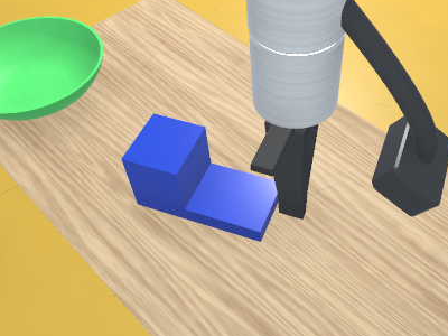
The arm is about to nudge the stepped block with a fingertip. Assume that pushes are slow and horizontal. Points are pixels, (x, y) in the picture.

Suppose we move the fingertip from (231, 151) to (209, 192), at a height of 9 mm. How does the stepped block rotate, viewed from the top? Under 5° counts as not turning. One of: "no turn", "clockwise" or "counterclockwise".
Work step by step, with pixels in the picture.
In the picture, it goes mostly down.
The center of mass is at (186, 175). Projected to the push's height, it's at (189, 186).
The push's line passes right of the center of mass.
Pushing down, right of the center of mass, turns it clockwise.
Answer: clockwise
